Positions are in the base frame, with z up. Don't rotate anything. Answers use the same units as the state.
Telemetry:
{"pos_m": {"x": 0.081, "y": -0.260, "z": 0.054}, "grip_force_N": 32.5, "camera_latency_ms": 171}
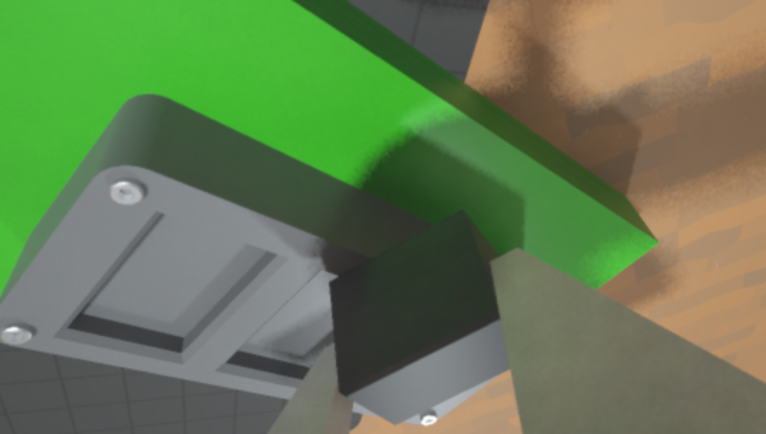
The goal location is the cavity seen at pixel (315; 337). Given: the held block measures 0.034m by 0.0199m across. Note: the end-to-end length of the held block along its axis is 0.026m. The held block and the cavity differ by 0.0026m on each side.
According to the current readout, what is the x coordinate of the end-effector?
0.081
